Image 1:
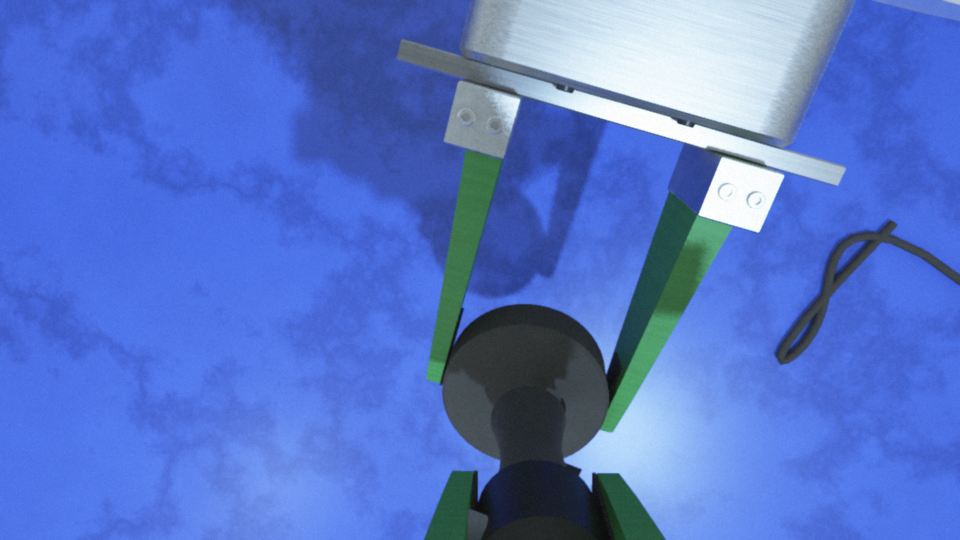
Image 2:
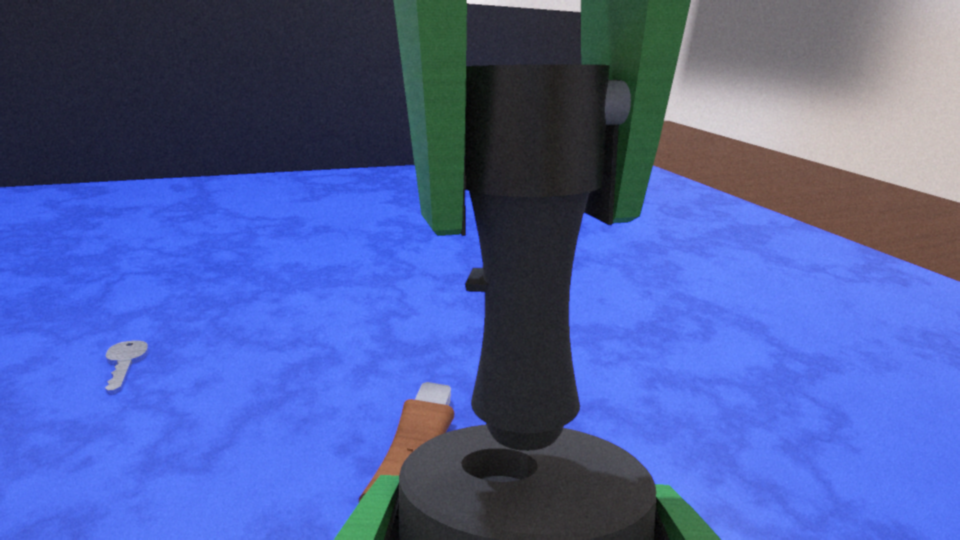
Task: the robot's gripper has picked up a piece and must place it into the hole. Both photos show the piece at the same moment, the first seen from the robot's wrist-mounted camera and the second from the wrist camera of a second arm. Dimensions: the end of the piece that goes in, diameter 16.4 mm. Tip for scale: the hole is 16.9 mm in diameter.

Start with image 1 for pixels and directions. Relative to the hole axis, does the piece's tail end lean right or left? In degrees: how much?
4 degrees right
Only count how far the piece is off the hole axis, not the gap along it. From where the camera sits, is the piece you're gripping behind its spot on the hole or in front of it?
In front
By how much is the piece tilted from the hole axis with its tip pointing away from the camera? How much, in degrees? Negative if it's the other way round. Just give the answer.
11
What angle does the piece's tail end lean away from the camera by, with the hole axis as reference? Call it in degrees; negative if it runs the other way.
-11
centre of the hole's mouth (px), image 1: (539, 408)
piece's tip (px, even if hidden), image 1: (527, 411)
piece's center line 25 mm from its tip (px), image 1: (530, 452)
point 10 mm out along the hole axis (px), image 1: (539, 427)
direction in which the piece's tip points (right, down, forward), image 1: [0.04, -0.21, 0.98]
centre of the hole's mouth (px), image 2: (499, 463)
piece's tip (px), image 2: (524, 430)
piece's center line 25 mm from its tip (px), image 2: (526, 321)
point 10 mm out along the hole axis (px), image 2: (500, 420)
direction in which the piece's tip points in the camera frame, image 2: [0.01, 0.95, 0.31]
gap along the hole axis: 9.4 mm
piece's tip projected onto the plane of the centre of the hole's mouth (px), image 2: (523, 472)
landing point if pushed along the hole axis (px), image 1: (528, 394)
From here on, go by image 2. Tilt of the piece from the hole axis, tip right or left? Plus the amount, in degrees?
1 degree right
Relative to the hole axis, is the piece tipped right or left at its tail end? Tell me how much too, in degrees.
1 degree left
